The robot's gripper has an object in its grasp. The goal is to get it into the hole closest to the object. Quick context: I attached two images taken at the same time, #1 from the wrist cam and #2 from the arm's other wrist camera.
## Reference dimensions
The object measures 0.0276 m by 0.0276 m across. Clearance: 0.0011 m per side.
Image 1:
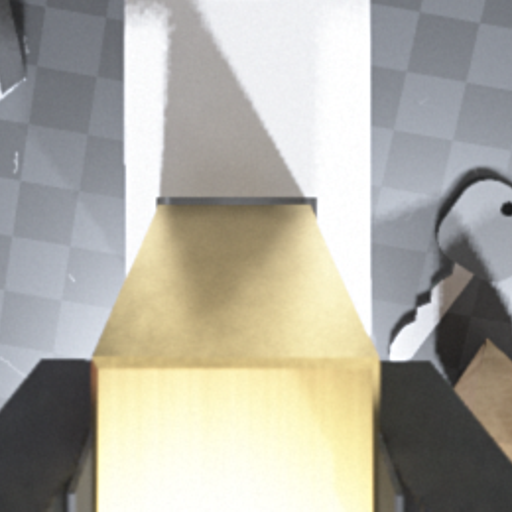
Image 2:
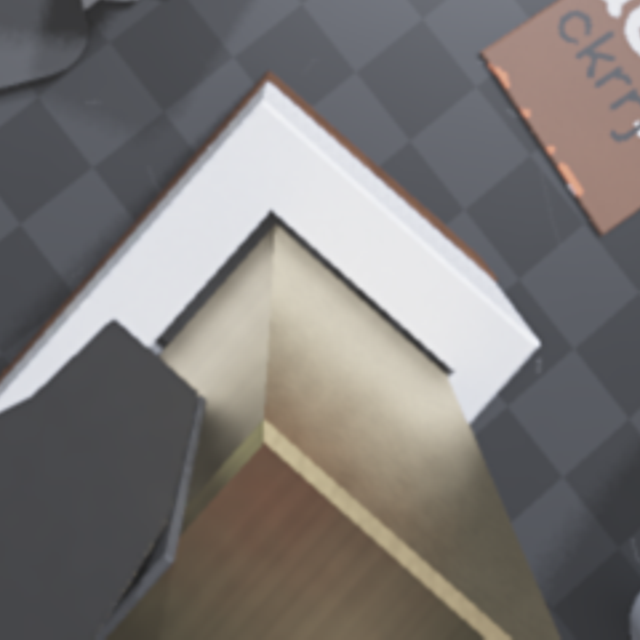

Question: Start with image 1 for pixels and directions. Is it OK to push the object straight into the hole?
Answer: Yes. It's lined up and straight, so slide it straight in.
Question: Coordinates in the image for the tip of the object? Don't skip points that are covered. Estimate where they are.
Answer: (234, 279)
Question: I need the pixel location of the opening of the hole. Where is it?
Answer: (237, 278)
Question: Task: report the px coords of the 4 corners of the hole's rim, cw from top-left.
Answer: (155, 196), (318, 197), (318, 359), (156, 359)
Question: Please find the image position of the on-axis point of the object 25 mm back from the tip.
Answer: (234, 332)
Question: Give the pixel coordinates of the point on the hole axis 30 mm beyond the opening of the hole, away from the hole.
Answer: (237, 344)
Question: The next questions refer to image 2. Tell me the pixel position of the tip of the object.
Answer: (285, 384)
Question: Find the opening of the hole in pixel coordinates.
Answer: (281, 381)
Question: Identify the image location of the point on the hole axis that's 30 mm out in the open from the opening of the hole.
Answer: (280, 484)
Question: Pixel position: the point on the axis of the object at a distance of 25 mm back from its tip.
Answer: (285, 466)
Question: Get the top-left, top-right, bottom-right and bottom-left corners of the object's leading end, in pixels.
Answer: (276, 232), (437, 375), (295, 535), (134, 392)
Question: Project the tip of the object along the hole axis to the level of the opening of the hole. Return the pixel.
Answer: (285, 383)
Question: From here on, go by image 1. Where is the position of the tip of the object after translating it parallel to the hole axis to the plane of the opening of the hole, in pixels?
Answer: (234, 278)
